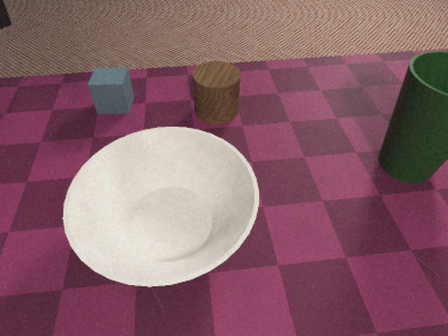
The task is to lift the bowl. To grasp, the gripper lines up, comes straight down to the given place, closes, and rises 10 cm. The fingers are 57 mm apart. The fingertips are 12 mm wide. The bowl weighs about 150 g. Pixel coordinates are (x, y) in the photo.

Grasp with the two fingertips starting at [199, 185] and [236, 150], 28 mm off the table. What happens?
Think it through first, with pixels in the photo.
Way in: clear.
The fingers overlap it by 22 mm from their tips.
Width at the pads: 21 mm
Once gripped, the pads press on it about 20° from head-on.
Weight: about 150 g
Center of mass: [166, 210], 68 mm horizontally from the middle of where it's gripped
That's more twist than the pads can resist.
Answer: It swings in the fingers, since they grip too far from its center of mass.
